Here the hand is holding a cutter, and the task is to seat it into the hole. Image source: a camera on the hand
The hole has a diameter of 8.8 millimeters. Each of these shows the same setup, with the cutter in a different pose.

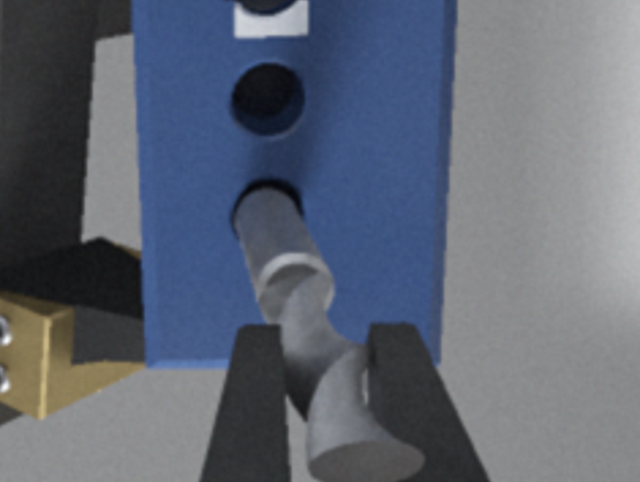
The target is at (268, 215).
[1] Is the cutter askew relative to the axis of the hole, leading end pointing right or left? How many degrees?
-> 3° left
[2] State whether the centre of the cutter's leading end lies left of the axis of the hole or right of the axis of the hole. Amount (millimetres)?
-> 0 mm
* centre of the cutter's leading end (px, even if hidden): (265, 218)

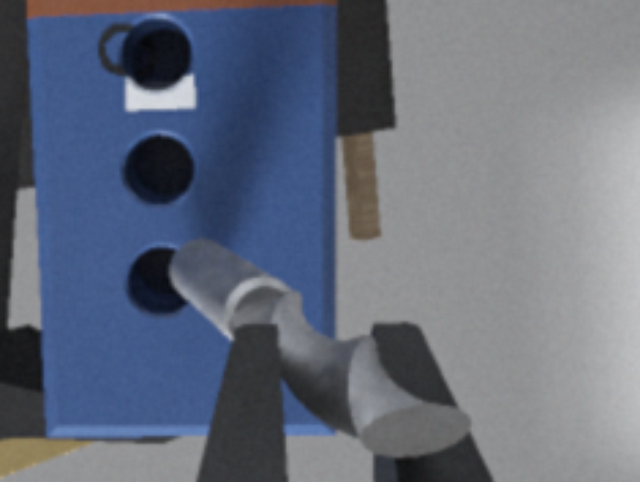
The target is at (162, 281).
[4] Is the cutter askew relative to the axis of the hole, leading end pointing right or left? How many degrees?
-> 13° left
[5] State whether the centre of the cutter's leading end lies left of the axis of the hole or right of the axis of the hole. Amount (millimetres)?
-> 5 mm right
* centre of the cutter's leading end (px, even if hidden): (199, 268)
